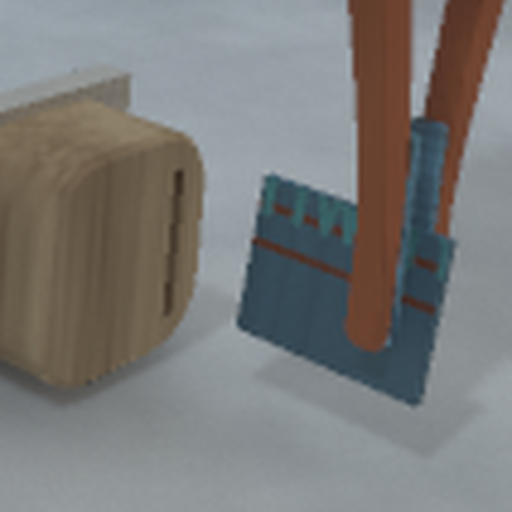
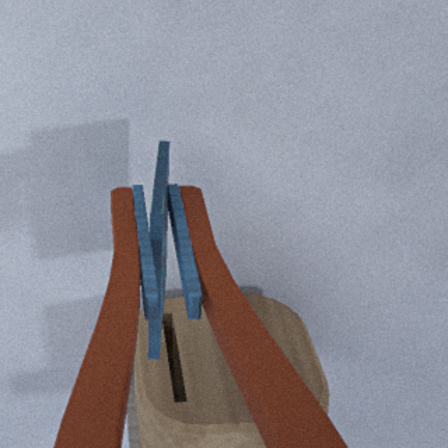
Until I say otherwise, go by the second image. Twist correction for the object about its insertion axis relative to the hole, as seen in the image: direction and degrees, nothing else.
counterclockwise 9.3°

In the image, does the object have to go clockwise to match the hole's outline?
No.

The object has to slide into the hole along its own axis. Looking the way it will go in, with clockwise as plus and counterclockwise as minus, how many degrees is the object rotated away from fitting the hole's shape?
+9.3°

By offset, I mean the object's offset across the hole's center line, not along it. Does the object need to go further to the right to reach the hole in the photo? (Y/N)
Y

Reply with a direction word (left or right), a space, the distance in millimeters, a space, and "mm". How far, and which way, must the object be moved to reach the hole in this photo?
right 2.9 mm

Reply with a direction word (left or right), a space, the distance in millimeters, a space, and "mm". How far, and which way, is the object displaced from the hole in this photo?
left 2.9 mm

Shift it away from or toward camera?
Away

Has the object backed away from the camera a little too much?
No

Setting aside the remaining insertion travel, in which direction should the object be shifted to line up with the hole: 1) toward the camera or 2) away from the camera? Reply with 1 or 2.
2

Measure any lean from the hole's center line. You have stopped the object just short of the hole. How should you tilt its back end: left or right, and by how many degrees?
Left, 2.1°

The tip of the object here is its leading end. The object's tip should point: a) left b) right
b

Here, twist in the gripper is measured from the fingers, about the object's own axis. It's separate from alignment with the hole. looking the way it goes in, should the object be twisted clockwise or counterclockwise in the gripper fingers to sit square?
counterclockwise
